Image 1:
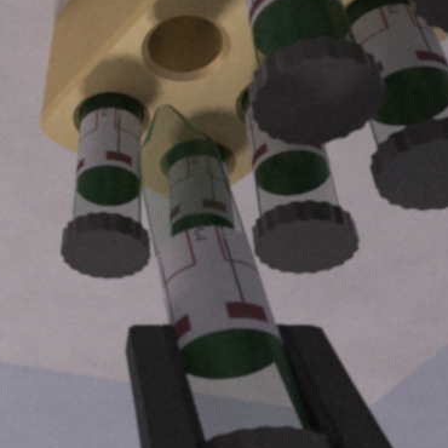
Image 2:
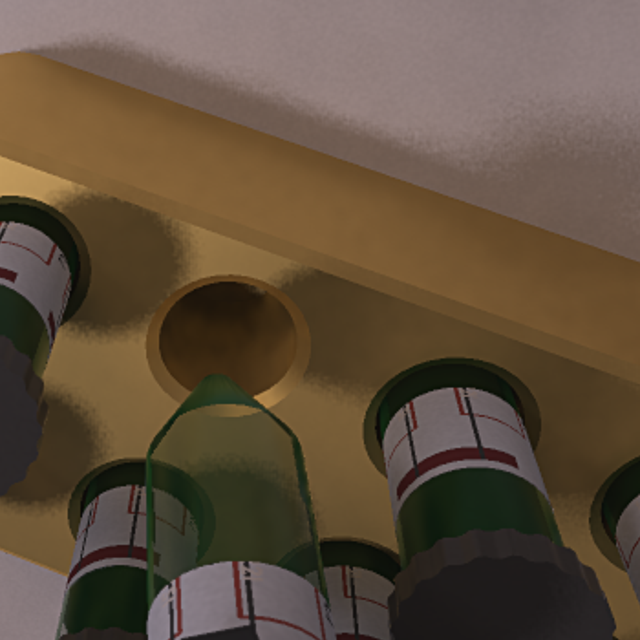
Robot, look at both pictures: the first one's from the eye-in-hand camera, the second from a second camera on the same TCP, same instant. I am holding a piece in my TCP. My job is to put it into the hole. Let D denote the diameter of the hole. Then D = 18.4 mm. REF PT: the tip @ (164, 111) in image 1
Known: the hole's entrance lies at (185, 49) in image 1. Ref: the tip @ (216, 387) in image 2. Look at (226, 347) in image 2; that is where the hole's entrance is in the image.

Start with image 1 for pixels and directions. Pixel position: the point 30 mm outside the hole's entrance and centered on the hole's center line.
(190, 136)
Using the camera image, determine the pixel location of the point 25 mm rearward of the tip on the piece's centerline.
(186, 192)
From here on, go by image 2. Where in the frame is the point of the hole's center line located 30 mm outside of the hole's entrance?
(220, 456)
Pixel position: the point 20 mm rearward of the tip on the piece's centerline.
(226, 491)
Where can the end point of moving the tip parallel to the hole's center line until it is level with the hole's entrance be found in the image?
(221, 311)
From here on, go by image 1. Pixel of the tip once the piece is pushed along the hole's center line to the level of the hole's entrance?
(162, 47)
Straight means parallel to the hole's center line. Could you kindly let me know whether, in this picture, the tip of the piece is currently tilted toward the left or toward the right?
The tip is tilted toward the left.
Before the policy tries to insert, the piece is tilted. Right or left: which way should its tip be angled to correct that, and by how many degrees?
Right, 9 degrees
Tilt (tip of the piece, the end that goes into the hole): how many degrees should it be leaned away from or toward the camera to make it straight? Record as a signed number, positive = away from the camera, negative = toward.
-2°
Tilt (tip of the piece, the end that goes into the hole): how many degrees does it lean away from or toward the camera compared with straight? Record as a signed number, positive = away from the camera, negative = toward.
2°
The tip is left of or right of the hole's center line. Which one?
Left
